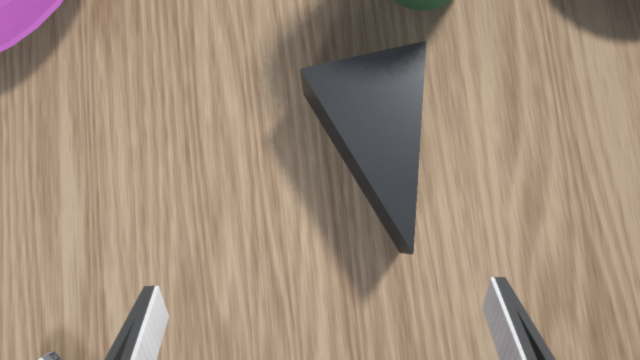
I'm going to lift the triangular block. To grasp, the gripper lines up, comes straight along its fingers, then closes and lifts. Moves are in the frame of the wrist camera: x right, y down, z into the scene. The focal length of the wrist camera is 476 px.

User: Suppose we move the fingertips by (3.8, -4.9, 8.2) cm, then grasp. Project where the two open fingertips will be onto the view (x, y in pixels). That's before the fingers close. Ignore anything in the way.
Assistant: (310, 143) and (505, 138)

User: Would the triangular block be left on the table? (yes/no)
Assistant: yes

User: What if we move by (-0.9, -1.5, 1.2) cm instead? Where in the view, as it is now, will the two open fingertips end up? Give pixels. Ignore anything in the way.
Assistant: (145, 241) and (439, 233)
